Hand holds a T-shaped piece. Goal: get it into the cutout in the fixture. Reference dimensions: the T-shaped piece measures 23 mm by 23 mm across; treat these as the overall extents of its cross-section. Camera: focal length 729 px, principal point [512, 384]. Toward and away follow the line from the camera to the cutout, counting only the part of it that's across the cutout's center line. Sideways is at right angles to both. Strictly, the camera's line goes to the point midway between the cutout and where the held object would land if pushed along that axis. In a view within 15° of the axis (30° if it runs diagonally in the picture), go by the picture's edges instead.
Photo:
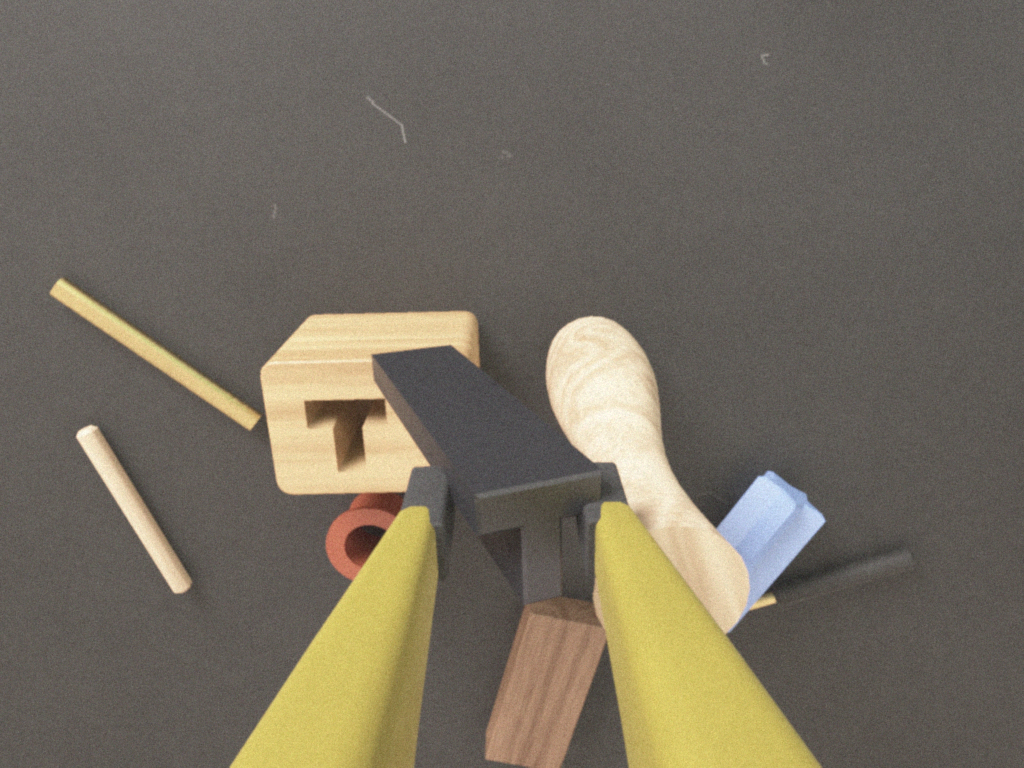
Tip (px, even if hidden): [414, 387]
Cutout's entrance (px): [348, 436]
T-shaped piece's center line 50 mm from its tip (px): [464, 448]
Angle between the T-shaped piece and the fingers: 20 deg

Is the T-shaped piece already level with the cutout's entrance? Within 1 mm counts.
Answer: No
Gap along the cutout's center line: 9 mm
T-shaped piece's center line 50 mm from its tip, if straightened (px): [388, 467]
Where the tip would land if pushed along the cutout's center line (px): [417, 375]

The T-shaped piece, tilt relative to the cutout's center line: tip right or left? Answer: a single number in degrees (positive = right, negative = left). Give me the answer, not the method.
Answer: -17

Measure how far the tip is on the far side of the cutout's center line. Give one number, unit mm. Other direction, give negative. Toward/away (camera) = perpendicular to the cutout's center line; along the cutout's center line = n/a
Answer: -27

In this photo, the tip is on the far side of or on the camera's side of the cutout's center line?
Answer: Camera's side

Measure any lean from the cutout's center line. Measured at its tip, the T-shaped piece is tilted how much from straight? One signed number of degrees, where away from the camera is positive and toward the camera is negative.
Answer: +12°

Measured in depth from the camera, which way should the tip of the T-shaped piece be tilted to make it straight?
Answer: Toward the camera
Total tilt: 20 deg
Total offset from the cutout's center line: 30 mm
